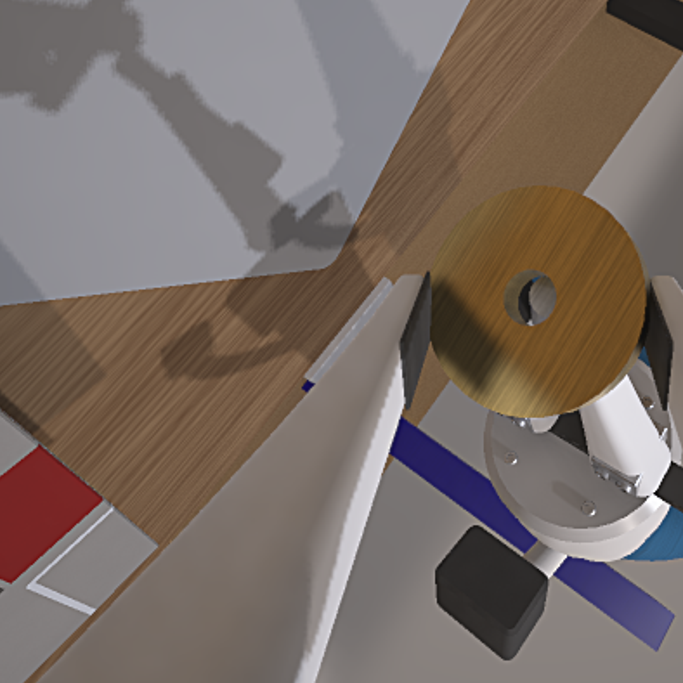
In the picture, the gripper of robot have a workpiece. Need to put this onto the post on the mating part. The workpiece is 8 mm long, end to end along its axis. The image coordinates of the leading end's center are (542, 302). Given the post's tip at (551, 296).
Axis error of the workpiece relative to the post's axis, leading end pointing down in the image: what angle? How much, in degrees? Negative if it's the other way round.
0.1

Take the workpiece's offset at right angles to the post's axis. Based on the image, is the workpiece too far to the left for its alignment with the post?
Yes

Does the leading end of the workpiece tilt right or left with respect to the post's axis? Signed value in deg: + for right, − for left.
18.7

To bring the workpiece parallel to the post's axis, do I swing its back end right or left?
right

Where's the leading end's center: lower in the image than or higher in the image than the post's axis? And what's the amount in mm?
lower, 2.2 mm

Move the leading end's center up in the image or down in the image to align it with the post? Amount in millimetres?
up, 2.2 mm
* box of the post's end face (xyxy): [529, 274, 573, 318]
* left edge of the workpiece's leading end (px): (444, 305)
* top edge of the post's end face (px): (551, 274)
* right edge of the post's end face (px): (573, 296)
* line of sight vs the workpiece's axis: 19.3°

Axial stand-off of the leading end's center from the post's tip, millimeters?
Can't tell exactly when looking along the axis: probably 0 to 14 mm. A side view would settle it.
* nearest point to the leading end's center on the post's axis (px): (552, 290)
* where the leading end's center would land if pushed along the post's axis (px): (542, 306)
